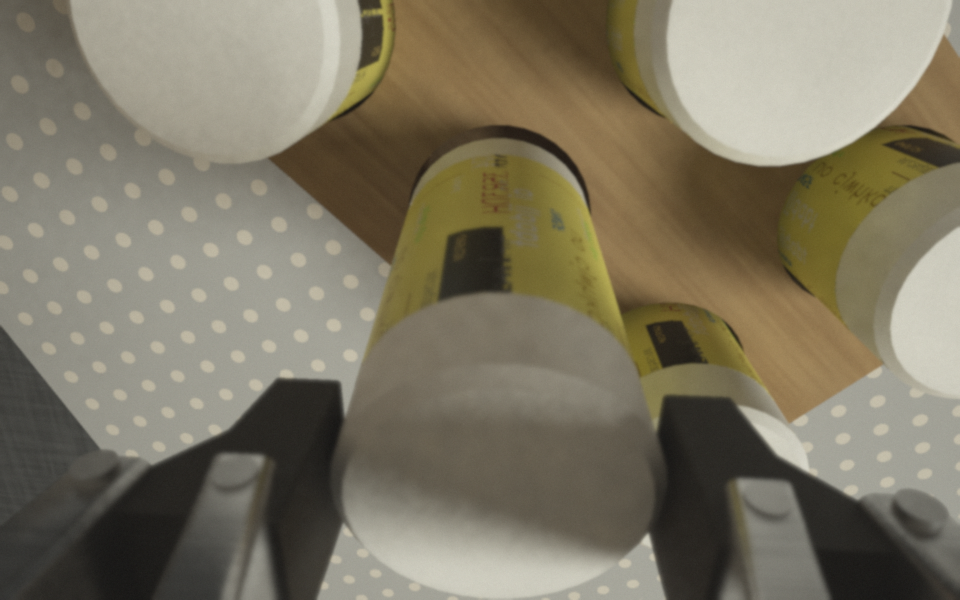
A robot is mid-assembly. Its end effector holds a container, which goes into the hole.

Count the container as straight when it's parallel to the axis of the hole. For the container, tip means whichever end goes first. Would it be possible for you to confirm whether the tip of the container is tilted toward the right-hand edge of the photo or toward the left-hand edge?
It is tilted toward the left-hand edge.

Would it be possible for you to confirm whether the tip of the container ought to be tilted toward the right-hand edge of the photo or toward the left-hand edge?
It ought to be tilted toward the right-hand edge.

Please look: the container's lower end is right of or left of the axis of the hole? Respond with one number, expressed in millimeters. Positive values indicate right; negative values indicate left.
-0.2

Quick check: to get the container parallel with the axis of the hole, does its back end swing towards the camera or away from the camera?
Towards

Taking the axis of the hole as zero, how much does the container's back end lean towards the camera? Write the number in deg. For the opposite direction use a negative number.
-6
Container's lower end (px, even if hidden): [497, 223]
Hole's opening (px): [498, 217]
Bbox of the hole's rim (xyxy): [408, 125, 590, 299]
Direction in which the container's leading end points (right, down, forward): [0.03, -0.53, 0.85]
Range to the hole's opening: 15.8 cm
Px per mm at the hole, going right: 3.9
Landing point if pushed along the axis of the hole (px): [498, 217]
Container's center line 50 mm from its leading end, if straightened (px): [490, 316]
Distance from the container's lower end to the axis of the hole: 0.2 mm
